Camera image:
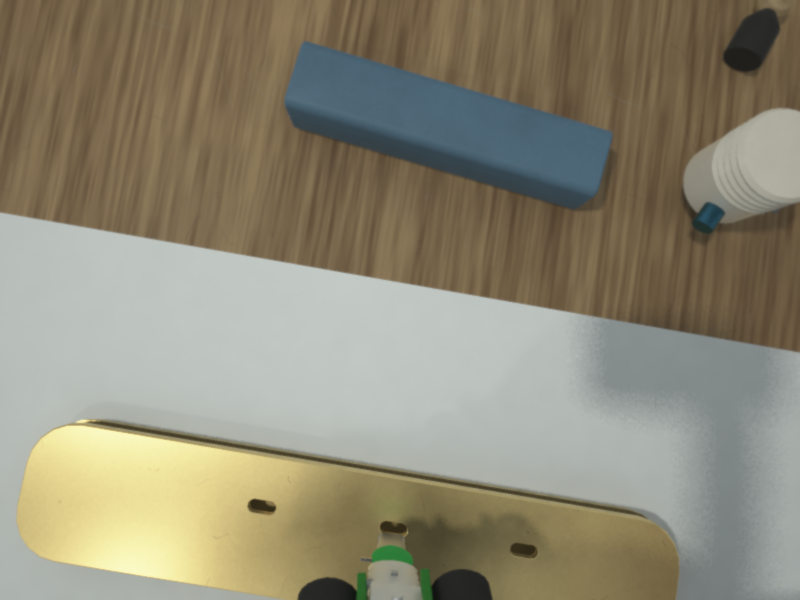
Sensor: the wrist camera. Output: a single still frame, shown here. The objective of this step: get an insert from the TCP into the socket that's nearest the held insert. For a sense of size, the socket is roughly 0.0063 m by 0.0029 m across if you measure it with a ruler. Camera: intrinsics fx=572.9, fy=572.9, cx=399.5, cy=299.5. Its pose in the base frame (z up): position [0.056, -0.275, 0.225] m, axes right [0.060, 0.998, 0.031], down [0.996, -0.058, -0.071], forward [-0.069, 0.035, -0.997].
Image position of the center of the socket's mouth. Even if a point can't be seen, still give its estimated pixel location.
(393, 529)
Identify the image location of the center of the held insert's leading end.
(391, 539)
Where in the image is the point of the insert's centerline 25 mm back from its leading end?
(393, 587)
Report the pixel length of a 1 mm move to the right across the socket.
4.5
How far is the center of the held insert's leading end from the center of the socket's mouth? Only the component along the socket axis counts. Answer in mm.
3.3 mm
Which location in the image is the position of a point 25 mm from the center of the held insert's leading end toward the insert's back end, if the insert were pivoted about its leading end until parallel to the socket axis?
(393, 588)
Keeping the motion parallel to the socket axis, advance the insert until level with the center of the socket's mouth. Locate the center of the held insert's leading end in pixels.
(390, 533)
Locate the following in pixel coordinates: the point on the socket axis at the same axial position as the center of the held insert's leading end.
(393, 534)
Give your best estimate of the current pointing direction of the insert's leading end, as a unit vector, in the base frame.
[0.00, 0.00, -1.00]
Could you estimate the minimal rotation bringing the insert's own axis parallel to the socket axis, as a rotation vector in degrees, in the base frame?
[0, 0, 0]
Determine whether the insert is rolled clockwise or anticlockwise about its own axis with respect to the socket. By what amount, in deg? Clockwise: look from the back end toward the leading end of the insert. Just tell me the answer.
Anticlockwise, 4 deg
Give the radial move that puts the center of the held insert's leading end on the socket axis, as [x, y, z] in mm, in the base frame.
[-1.0, 0.7, 0.0]
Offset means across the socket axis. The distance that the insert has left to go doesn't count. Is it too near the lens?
No
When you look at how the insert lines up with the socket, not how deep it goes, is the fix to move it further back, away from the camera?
No
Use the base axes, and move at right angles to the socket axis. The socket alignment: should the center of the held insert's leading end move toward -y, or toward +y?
+y
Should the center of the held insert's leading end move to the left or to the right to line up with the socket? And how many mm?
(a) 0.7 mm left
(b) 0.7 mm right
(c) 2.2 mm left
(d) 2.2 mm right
b
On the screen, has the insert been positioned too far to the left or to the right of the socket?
It has been positioned too far to the left.
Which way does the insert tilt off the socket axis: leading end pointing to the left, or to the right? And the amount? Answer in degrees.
0 deg
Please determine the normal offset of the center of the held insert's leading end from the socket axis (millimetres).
1.2 mm
